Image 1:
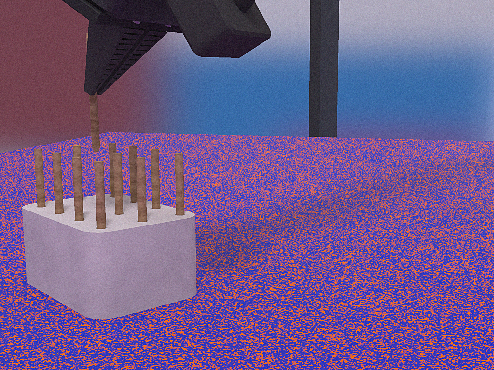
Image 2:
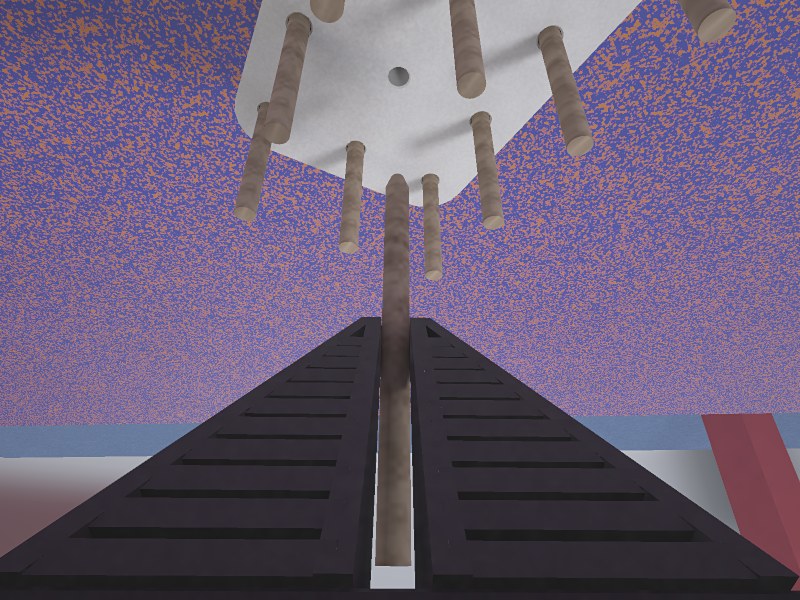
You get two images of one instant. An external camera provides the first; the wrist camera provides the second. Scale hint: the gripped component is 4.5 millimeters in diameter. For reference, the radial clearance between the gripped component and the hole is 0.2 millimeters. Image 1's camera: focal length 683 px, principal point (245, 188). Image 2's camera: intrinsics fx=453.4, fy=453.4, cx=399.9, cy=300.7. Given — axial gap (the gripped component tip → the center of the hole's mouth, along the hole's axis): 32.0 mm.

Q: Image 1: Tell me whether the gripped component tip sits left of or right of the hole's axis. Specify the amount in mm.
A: 0 mm

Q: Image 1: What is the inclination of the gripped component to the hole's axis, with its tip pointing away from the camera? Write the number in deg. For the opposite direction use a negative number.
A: -0.3
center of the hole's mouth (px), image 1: (98, 207)
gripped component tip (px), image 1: (96, 151)
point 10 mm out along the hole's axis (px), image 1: (97, 190)
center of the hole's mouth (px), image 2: (398, 77)
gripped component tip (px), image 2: (397, 178)
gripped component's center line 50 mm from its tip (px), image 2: (394, 439)
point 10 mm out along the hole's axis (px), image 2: (398, 105)
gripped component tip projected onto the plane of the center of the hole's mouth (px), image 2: (398, 77)
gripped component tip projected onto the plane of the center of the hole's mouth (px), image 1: (98, 207)

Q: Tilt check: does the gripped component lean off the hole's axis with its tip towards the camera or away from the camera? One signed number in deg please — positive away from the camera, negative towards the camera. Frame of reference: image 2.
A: -0.5
